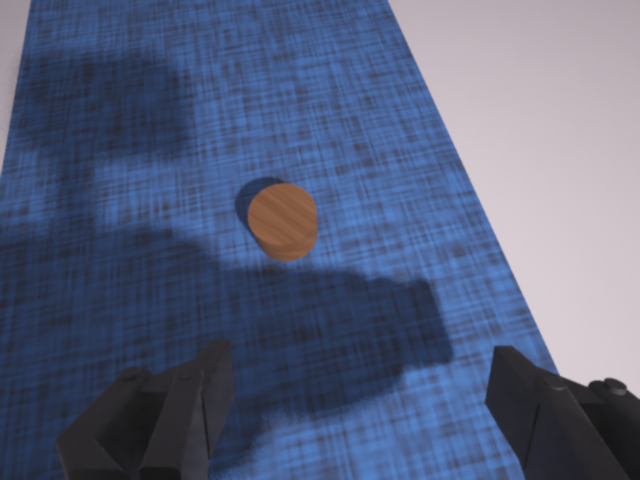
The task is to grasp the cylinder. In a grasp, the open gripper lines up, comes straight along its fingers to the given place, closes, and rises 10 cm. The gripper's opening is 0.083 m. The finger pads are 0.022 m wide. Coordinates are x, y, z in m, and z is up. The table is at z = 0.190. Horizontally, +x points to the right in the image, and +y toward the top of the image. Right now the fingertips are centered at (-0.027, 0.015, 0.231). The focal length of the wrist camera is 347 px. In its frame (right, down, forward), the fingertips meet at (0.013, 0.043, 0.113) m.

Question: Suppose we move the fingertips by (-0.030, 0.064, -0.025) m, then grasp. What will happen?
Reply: It's held firmly, and lifts cleanly.
